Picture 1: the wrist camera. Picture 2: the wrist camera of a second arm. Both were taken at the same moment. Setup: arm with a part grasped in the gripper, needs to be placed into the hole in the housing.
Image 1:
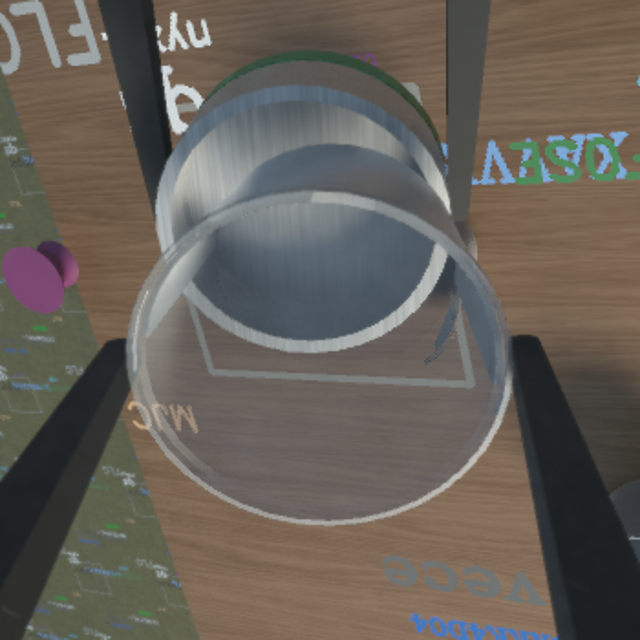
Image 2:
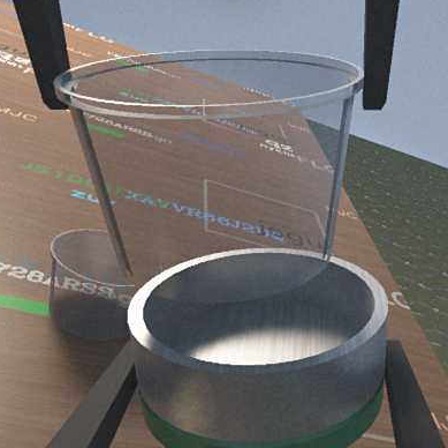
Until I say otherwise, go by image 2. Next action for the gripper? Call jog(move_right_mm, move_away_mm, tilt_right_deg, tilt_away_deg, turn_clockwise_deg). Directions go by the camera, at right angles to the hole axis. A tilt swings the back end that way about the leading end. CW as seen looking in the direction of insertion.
jog(6.8, -2.8, 0, 2, 0)
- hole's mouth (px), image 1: (303, 227)
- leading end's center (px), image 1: (335, 262)
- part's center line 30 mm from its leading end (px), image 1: (324, 340)
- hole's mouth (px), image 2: (260, 299)
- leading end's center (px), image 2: (227, 249)
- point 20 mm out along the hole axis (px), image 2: (256, 219)
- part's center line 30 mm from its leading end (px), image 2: (217, 118)
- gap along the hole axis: 12.0 mm
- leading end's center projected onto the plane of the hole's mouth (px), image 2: (230, 295)
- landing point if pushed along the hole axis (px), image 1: (339, 235)
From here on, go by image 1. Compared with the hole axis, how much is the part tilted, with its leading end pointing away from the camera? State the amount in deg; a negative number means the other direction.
+2
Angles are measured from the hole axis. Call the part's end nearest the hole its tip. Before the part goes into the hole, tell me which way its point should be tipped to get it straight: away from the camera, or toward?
Toward
